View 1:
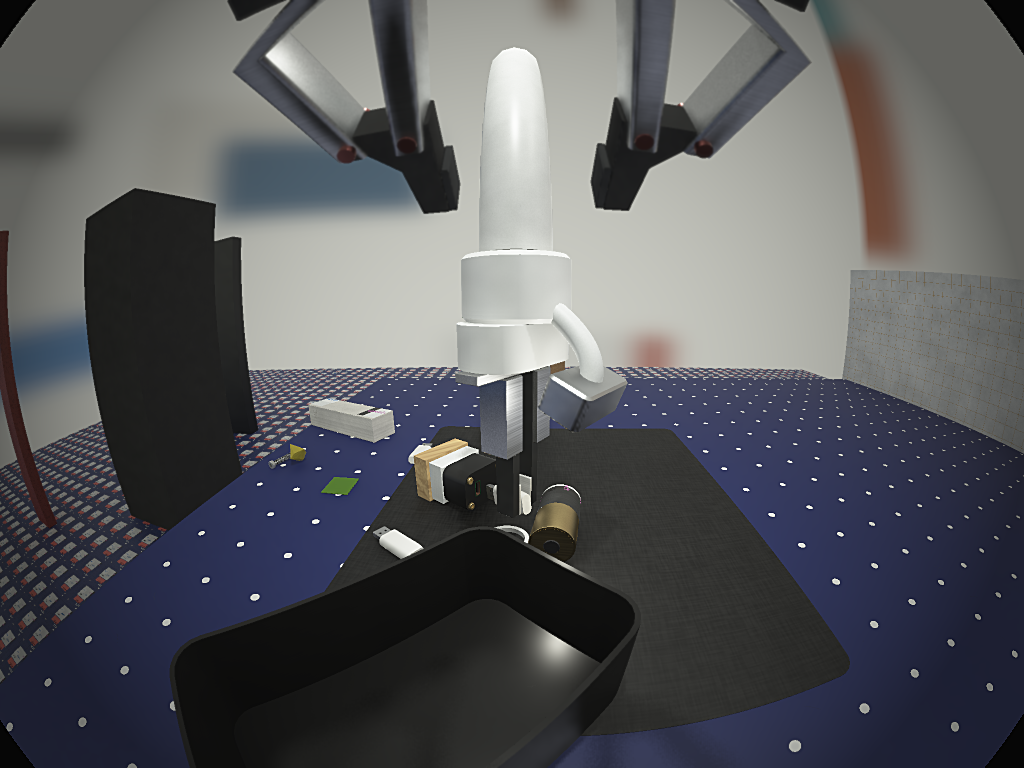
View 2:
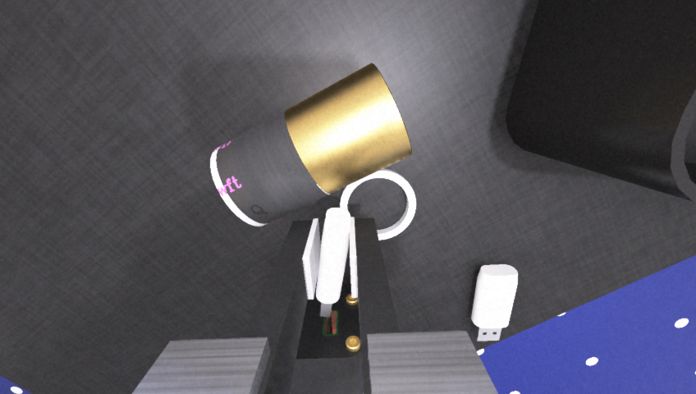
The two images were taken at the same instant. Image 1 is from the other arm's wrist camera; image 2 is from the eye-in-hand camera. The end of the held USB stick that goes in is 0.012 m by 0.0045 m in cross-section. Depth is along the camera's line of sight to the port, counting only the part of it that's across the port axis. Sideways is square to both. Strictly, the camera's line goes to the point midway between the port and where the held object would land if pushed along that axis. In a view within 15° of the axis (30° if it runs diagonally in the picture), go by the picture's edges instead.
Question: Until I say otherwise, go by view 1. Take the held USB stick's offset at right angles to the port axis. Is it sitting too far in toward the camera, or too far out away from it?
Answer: Too far out away from it
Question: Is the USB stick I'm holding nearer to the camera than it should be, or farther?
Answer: It's farther than it should be.
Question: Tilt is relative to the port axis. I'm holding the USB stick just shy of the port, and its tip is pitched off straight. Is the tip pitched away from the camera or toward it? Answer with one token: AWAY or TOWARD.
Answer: AWAY
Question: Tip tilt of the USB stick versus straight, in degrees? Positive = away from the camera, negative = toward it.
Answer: +13°
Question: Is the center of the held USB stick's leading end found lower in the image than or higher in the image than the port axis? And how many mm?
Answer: 1 mm higher
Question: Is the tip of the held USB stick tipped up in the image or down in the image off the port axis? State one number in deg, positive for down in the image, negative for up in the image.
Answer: 1
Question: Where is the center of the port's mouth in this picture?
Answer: (477, 488)
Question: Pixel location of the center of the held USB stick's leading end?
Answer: (488, 491)
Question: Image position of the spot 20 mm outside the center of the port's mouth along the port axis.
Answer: (496, 495)
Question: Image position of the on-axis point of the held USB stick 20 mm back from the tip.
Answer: (504, 496)
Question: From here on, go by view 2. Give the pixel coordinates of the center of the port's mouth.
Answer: (330, 322)
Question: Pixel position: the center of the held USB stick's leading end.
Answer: (325, 304)
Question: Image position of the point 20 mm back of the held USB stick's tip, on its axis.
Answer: (330, 271)
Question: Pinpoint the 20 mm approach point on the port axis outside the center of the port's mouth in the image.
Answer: (327, 286)
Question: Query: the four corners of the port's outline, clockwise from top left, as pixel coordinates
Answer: (326, 311), (337, 311), (335, 334), (323, 334)
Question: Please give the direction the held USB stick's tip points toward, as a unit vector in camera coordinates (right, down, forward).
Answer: [-0.13, 0.86, 0.50]
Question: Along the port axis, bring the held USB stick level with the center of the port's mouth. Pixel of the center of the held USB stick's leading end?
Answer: (327, 323)
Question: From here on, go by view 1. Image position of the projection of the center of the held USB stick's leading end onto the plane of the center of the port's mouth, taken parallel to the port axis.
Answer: (479, 487)
